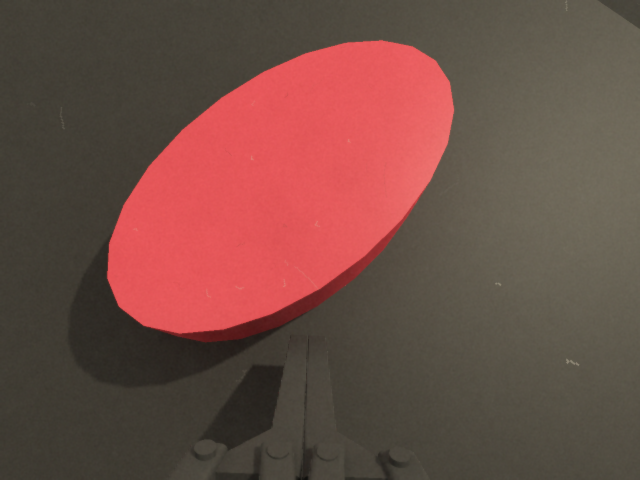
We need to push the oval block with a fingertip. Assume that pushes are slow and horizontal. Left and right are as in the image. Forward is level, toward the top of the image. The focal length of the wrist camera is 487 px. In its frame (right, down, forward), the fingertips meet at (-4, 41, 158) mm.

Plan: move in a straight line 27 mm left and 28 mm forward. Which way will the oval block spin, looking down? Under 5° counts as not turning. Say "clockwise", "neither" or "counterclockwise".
clockwise
